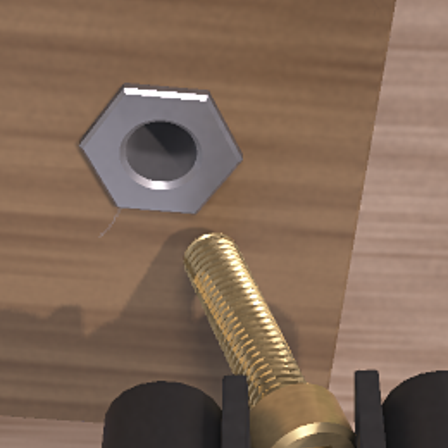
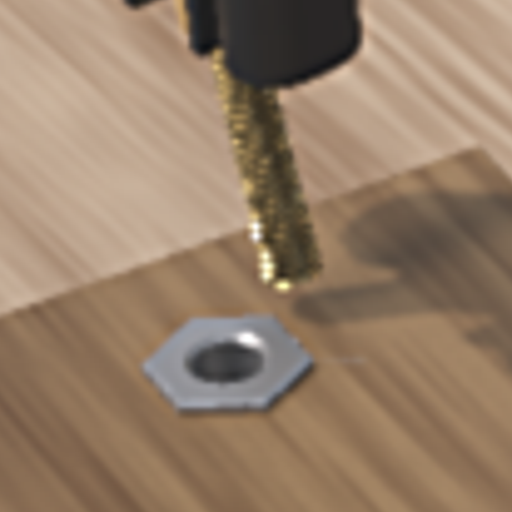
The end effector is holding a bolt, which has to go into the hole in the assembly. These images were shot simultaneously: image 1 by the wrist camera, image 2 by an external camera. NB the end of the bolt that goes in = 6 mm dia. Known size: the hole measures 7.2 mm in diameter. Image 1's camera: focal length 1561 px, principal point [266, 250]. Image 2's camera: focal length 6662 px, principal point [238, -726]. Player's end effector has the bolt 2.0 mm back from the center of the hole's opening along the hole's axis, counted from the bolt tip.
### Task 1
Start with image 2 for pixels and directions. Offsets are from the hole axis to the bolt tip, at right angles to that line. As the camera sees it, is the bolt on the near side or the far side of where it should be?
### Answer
the far side
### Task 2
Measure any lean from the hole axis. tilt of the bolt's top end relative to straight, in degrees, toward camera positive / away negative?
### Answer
-15°
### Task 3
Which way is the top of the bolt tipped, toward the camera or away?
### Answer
away
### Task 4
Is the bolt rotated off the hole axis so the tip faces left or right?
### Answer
Right
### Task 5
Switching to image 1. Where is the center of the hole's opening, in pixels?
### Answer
[160, 155]
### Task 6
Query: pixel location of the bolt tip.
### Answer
[209, 254]
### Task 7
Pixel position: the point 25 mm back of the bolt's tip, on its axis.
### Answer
[285, 411]
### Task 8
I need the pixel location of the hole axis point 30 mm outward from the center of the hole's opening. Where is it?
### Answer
[144, 346]
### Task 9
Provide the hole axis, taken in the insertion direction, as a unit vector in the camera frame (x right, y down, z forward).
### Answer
[-0.01, -0.59, 0.81]
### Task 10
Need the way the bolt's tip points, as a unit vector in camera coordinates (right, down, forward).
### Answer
[-0.30, -0.57, 0.76]
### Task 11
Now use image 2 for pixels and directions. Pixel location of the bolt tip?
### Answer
[294, 276]
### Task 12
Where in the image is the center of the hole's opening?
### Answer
[227, 358]
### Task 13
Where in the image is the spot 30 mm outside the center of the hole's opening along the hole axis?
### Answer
[197, 92]
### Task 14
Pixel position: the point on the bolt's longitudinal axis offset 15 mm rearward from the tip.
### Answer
[257, 131]
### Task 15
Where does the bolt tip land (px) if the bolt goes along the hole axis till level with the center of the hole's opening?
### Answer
[296, 293]
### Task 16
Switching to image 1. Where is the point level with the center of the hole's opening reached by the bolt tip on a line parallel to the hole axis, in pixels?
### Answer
[210, 243]
